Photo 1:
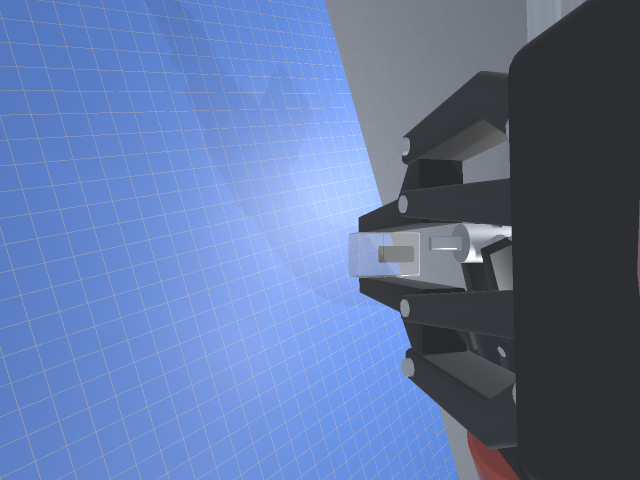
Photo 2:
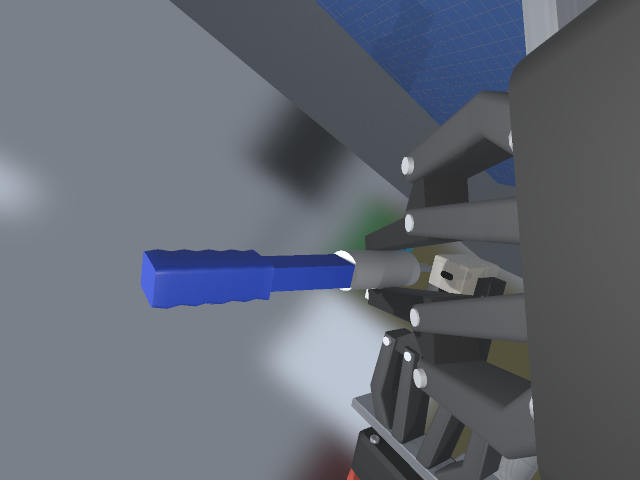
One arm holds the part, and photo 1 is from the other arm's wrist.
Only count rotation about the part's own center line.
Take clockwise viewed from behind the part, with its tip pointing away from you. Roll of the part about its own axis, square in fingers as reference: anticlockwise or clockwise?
clockwise
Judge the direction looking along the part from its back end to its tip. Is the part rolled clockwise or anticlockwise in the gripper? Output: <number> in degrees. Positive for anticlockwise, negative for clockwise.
-23
